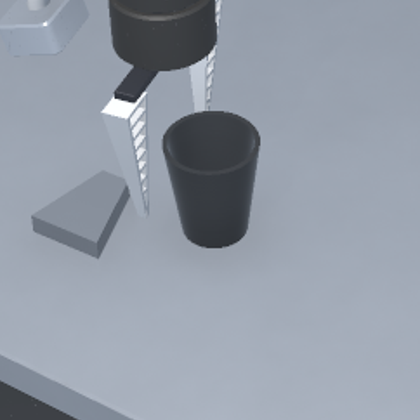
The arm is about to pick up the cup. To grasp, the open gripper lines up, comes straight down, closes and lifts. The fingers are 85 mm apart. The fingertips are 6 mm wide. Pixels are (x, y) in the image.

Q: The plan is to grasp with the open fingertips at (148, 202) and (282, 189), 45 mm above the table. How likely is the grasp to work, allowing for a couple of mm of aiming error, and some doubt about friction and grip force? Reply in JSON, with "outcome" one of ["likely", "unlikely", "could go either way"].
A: {"outcome": "unlikely"}
